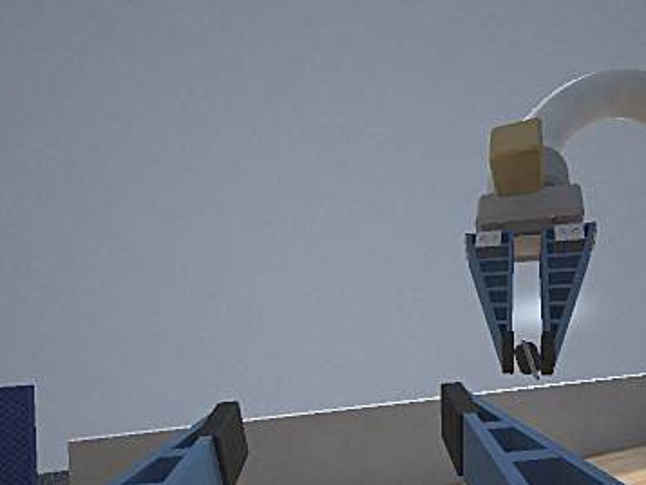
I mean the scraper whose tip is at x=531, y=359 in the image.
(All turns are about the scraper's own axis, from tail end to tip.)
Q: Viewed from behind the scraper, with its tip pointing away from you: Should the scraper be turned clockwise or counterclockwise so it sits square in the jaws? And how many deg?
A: Counterclockwise, 19 degrees
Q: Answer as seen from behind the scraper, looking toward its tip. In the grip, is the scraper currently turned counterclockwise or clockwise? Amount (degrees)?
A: Clockwise, 19 degrees
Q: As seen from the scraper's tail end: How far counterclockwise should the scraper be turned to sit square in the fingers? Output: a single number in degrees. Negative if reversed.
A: +19
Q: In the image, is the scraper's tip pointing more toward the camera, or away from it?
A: Toward
